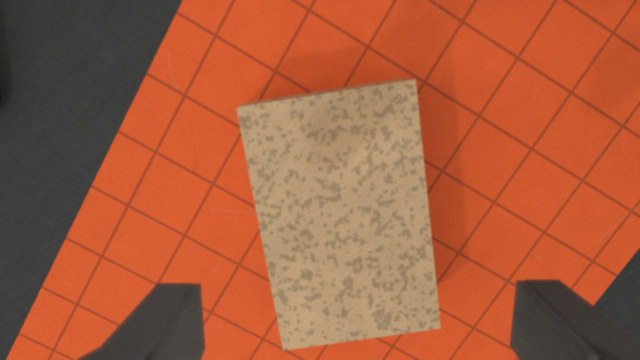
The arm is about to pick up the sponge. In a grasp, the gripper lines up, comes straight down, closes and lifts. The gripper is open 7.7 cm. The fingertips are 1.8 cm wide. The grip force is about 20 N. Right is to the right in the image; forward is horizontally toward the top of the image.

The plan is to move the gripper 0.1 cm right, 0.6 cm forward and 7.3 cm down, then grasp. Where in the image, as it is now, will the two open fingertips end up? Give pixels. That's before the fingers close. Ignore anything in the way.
(249, 206) and (441, 205)

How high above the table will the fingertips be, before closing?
0.8 cm

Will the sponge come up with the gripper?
Yes

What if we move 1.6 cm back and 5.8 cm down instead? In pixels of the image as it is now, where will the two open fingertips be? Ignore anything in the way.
(243, 274) and (446, 272)

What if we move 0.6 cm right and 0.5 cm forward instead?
(227, 296) and (538, 293)

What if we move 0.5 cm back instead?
(204, 332) and (510, 329)

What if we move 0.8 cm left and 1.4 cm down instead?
(187, 290) and (463, 288)
